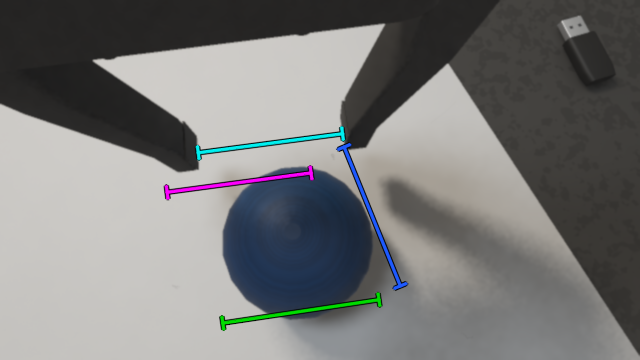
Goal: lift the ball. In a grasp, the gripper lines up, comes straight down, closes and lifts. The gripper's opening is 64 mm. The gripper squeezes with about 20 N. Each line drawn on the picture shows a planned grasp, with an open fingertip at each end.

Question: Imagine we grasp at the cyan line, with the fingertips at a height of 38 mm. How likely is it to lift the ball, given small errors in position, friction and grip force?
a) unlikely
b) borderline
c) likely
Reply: a
